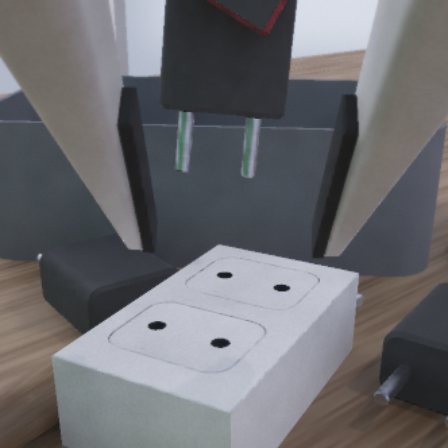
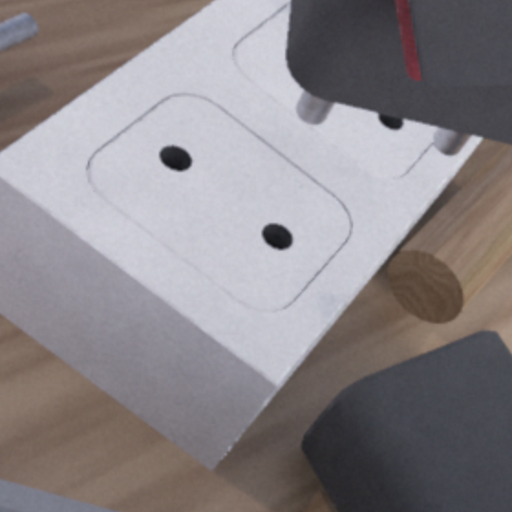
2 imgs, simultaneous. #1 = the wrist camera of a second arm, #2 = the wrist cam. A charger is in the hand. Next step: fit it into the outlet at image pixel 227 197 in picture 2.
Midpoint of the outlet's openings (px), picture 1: (252, 281)
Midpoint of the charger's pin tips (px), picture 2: (379, 128)
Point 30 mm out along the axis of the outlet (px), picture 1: (254, 184)
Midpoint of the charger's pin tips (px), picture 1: (215, 174)
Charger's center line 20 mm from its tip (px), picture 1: (221, 102)
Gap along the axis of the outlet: 30.8 mm
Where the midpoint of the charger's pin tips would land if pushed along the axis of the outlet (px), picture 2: (293, 255)
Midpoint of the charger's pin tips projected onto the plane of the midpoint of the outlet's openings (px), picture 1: (215, 271)

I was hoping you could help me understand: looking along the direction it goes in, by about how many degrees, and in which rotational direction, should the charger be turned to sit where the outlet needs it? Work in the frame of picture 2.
31° clockwise
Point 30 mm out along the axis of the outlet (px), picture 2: (303, 68)
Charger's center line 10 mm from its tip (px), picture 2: (405, 89)

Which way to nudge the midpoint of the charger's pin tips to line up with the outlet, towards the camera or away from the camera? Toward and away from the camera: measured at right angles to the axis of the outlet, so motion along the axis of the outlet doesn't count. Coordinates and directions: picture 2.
Away
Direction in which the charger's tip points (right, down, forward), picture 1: [-0.09, 0.96, 0.27]

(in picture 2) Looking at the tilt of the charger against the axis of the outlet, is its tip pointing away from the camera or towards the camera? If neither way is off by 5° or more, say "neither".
Away

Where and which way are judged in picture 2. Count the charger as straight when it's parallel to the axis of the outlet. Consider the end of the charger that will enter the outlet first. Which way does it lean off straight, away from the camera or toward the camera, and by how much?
Away from the camera, 11°
